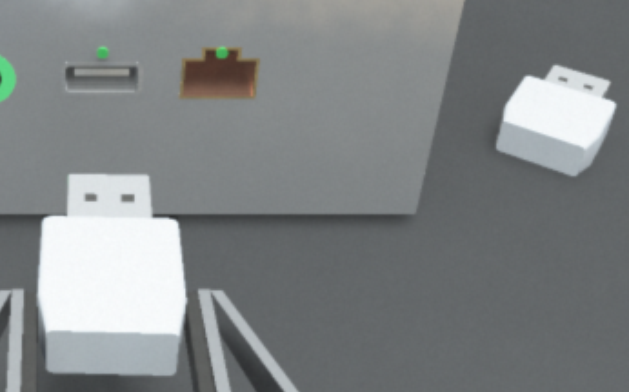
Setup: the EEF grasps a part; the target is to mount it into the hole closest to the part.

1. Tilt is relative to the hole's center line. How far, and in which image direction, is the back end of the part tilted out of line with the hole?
2° to the left

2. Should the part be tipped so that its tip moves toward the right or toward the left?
Its tip should move toward the left.

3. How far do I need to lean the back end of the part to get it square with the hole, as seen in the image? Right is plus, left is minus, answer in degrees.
2°
